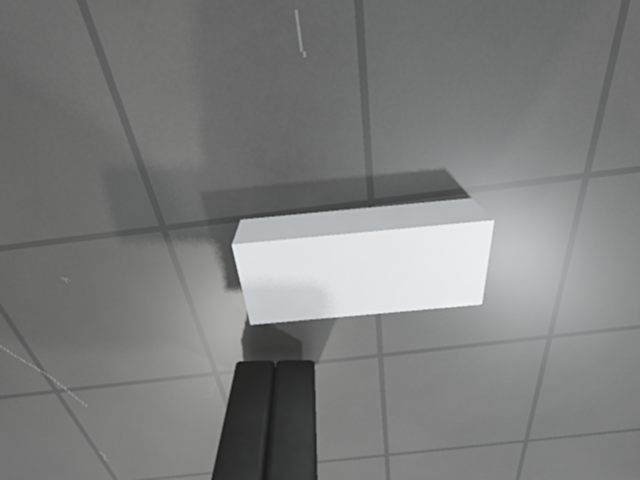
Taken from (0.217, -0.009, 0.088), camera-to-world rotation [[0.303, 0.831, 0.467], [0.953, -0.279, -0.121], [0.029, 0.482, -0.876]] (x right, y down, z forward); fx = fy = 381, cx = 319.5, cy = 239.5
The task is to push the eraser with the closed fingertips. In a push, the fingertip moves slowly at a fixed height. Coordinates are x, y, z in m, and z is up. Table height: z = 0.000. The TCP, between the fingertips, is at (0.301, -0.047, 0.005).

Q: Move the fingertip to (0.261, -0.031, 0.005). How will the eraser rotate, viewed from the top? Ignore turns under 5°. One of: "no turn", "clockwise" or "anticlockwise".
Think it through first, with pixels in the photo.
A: The push goes from (276, 373) to (280, 250).
In the photo, it goes mostly up.
The center of mass is at (360, 261).
The push's line passes left of the center of mass.
Pushing up, left of the center of mass, turns it clockwise.
Answer: clockwise
